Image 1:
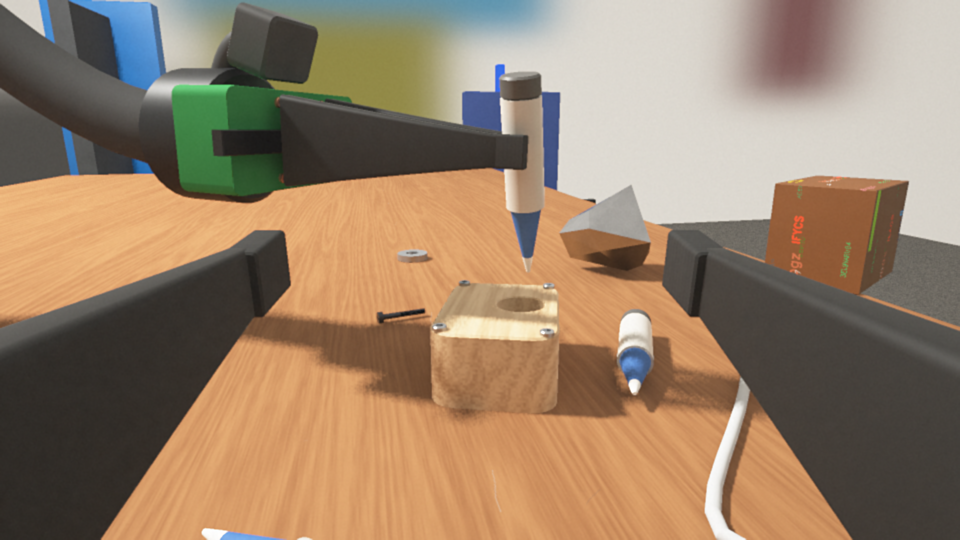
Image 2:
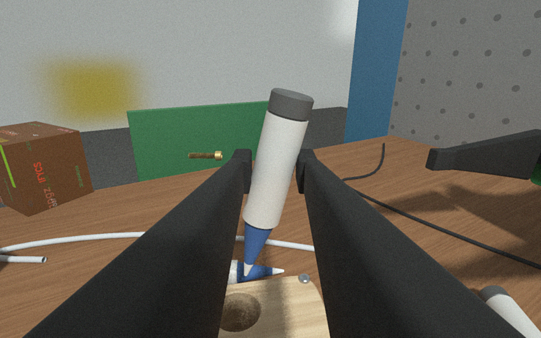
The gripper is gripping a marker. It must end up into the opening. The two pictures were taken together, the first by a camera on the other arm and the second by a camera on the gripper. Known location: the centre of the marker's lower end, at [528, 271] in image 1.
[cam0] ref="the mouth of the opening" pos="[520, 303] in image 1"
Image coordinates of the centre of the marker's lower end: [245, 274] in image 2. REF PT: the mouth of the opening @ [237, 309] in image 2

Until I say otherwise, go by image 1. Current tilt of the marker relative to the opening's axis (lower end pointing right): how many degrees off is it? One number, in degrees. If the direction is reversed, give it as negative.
3
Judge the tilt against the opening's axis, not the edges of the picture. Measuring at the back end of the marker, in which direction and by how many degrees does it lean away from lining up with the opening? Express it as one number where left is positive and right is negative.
+3°
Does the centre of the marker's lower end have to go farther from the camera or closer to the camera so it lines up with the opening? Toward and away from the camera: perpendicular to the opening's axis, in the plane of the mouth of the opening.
Farther
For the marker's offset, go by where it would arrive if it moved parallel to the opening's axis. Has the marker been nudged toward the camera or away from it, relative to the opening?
Toward it
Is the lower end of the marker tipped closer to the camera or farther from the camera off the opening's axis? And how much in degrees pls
Farther, 13 degrees
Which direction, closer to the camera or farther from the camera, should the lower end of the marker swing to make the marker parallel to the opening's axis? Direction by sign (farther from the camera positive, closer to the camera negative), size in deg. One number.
-13
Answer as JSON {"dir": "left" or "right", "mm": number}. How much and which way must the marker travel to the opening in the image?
{"dir": "left", "mm": 3.6}
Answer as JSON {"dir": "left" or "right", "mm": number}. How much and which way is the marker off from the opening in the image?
{"dir": "right", "mm": 3.6}
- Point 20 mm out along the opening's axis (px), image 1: [521, 266]
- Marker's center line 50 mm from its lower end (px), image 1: [524, 174]
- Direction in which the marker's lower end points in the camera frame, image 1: [0.08, 0.89, 0.45]
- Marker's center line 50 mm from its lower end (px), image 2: [268, 189]
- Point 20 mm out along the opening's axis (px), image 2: [235, 279]
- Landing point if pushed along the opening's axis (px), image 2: [246, 302]
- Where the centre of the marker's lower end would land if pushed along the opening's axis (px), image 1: [527, 307]
